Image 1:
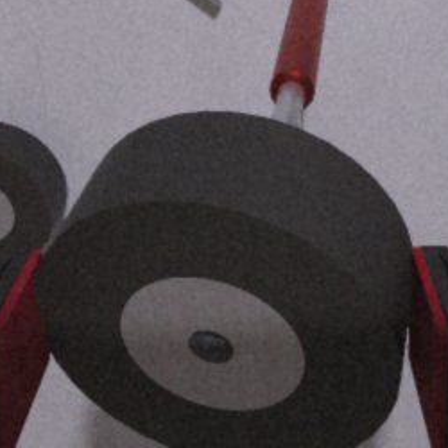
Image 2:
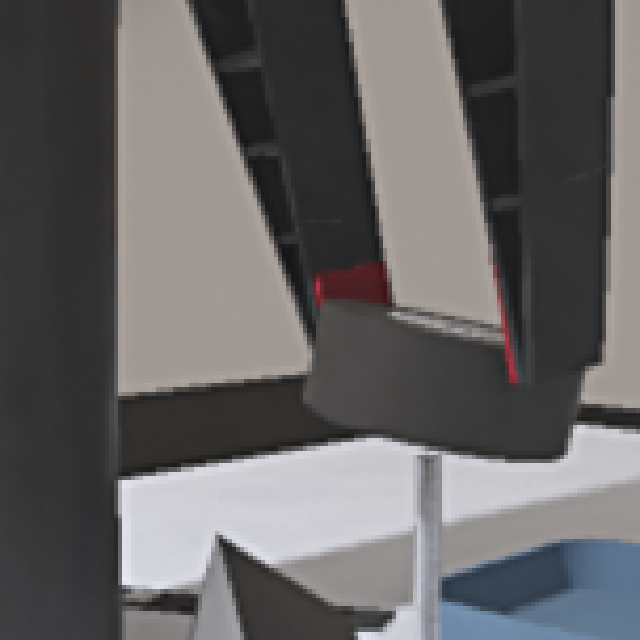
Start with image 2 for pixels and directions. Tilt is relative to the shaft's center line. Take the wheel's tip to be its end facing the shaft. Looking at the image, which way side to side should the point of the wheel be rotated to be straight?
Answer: Right
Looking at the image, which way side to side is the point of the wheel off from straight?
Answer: Left
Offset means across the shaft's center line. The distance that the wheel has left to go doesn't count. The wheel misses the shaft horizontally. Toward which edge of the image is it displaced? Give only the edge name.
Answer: right
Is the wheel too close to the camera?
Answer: Yes.
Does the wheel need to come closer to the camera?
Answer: No.
